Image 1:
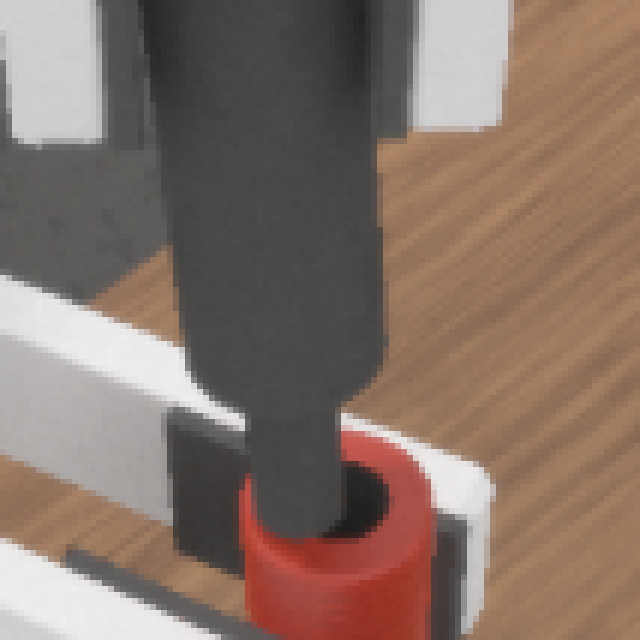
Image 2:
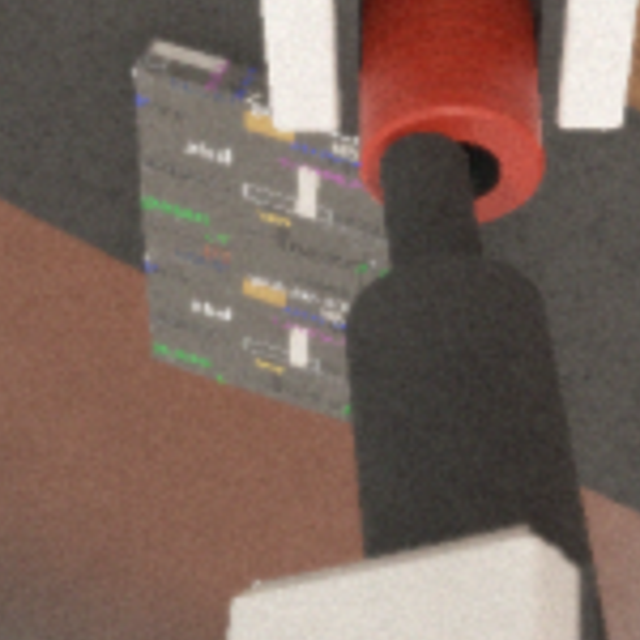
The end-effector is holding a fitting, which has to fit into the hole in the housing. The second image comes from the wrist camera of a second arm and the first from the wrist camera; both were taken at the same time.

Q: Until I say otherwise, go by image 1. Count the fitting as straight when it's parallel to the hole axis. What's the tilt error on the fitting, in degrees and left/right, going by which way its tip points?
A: 3° right

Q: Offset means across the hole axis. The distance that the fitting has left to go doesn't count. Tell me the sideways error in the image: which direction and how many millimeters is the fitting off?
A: Left, 2.4 mm

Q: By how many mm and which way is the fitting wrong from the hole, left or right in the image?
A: 2.4 mm left

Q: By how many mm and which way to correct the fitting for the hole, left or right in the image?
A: 2.4 mm right

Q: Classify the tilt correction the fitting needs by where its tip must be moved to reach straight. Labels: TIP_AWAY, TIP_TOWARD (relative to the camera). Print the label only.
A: TIP_AWAY

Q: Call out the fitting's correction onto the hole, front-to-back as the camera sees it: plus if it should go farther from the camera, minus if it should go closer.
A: +0.9 mm

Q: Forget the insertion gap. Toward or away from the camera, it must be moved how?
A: Away from the camera

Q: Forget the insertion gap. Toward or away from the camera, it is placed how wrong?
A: Too much toward the camera
